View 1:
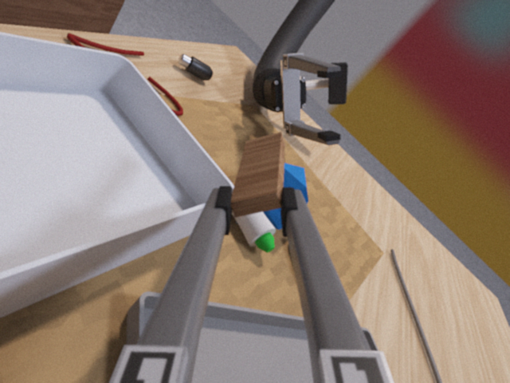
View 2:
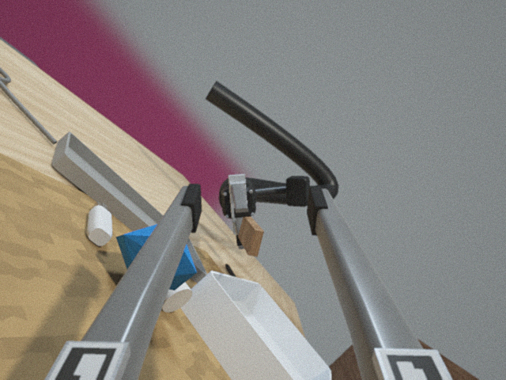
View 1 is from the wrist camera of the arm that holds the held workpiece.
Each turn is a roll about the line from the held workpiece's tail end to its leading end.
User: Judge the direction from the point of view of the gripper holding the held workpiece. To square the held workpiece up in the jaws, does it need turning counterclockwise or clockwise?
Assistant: clockwise

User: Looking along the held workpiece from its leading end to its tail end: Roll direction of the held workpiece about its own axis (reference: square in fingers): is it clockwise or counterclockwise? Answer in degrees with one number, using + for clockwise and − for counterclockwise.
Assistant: 19
